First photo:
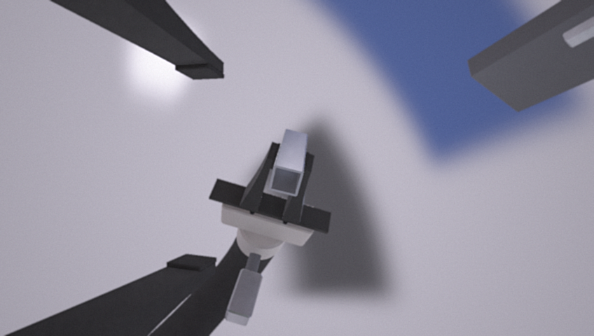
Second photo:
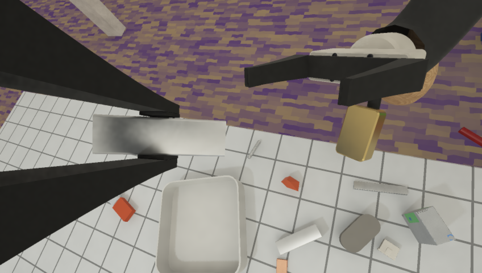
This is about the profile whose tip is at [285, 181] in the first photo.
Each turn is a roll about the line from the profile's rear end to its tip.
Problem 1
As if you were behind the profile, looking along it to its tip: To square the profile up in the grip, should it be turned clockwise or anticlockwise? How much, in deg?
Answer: anticlockwise, 4.0°
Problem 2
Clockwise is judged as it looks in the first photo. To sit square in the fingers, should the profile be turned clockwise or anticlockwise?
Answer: clockwise
